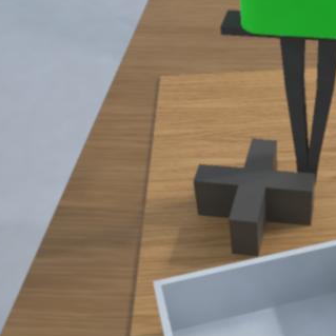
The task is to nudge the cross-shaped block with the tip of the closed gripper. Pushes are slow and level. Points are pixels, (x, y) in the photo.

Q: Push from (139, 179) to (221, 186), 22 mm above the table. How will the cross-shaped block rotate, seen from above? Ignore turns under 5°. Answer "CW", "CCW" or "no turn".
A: no turn
